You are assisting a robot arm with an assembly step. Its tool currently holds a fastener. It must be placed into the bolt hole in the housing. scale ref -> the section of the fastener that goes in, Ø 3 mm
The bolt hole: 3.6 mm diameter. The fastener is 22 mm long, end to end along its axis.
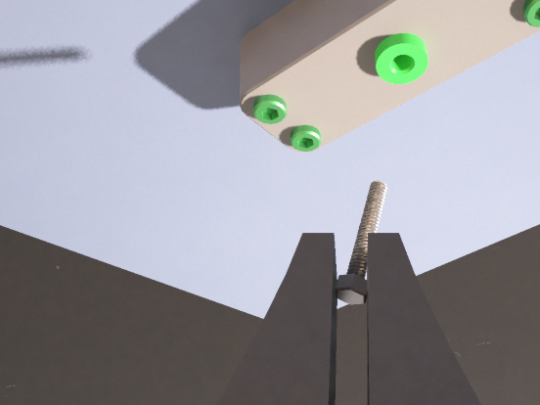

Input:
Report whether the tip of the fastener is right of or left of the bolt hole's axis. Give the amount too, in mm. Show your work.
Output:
Leading end at (379, 185), bolt hole at (402, 64)
Gap along the axis ≈ 21.3 mm
Pushed straight in, it lands at (368, 90)
Its miss has a component of 36.4 px left
Scale that way ≈ 5.6 px/mm
Offset = 36.4 / 5.6 = 6.5 mm
So: Left, 6.5 mm
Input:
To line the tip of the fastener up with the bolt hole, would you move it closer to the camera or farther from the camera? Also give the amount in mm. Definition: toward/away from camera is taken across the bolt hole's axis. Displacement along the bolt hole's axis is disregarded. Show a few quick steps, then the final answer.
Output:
Leading end at (379, 185), bolt hole at (402, 64)
Gap along the axis ≈ 21.3 mm
Pushed straight in, it lands at (368, 90)
Its miss has a component of 20.7 px farther from the camera
Scale that way ≈ 4.19 px/mm
Offset = 20.7 / 4.19 = 4.9 mm
So: Closer, 4.9 mm
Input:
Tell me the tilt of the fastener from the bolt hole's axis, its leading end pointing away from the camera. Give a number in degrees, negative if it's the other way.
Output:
5
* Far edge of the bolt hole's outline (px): (402, 72)
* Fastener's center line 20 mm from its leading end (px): (352, 287)
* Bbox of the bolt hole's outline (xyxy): [392, 56, 412, 72]
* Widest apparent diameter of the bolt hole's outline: 21 px
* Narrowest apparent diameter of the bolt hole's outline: 16 px
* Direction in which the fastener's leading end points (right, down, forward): [0.21, -0.85, 0.48]
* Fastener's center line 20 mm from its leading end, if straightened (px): (390, 292)
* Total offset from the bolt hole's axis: 8.2 mm
